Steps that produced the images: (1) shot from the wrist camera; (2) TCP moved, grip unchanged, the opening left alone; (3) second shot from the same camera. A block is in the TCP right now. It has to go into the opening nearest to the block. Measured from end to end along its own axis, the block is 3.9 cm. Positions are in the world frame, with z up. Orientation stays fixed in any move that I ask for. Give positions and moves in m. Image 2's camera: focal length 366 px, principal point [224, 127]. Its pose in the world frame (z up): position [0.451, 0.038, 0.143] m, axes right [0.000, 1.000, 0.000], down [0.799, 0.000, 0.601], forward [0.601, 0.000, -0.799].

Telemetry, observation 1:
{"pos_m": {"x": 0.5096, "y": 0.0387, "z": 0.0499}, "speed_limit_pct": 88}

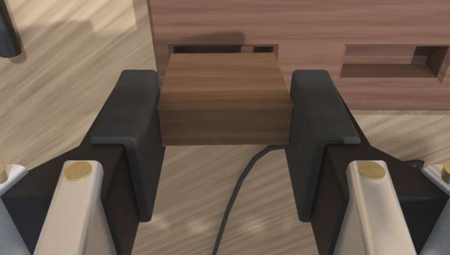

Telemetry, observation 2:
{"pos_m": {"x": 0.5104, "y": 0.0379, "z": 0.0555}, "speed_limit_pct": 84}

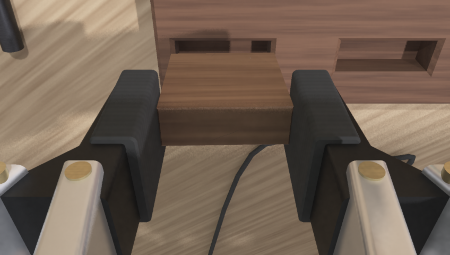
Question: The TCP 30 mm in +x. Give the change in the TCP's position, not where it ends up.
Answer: {"x": 0.0300, "y": 0.0000, "z": 0.0000}
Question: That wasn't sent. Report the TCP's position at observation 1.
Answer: {"x": 0.5096, "y": 0.0387, "z": 0.0499}
